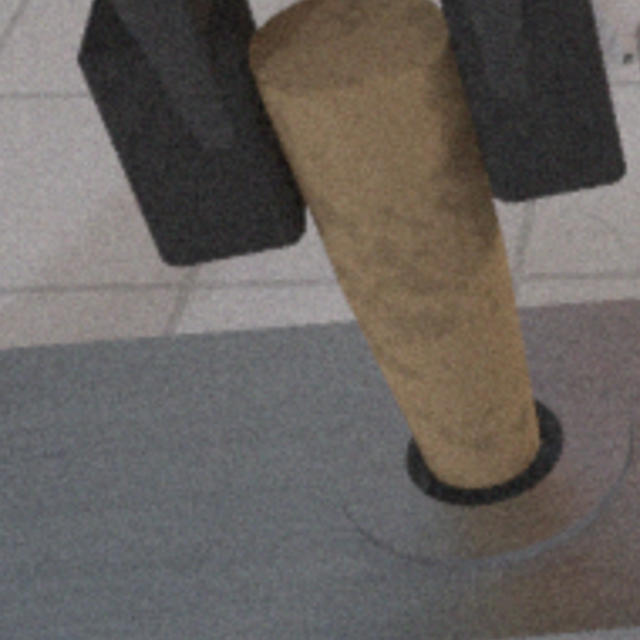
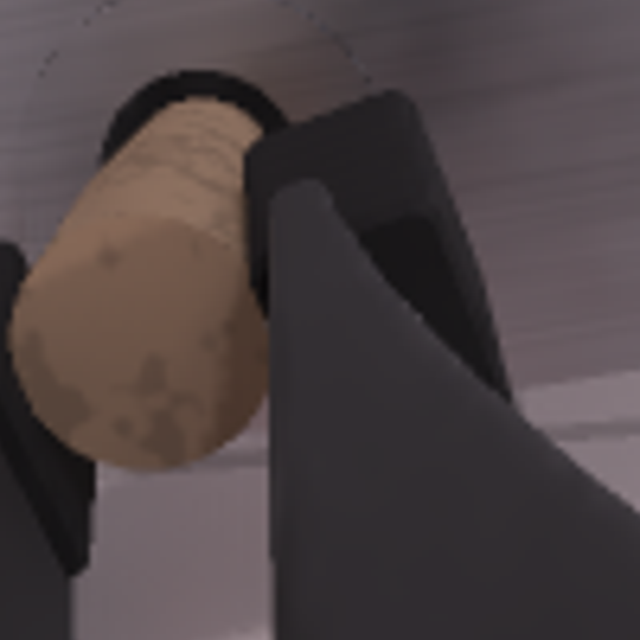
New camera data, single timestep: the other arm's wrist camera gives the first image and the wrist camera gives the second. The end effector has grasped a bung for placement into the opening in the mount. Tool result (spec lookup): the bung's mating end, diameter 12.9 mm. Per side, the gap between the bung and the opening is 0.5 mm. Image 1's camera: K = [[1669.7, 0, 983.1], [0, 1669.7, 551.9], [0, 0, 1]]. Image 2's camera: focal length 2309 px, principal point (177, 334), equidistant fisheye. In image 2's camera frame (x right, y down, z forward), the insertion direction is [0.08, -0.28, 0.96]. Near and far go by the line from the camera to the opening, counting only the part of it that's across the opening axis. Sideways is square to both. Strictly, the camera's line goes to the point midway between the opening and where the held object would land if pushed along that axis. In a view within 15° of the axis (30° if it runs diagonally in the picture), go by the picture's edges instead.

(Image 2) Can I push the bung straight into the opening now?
Yes. It's lined up and straight, so push it straight in.
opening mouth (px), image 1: (485, 447)
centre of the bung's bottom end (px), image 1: (483, 446)
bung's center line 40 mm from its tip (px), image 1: (354, 57)
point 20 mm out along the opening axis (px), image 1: (427, 276)
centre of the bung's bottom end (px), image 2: (202, 169)
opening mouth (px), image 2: (200, 169)
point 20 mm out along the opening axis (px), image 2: (177, 240)
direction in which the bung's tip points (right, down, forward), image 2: [0.08, -0.28, 0.95]
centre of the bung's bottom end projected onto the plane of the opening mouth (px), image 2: (202, 169)
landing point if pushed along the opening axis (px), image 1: (483, 447)
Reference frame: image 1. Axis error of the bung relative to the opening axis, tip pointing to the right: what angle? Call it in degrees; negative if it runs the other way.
0
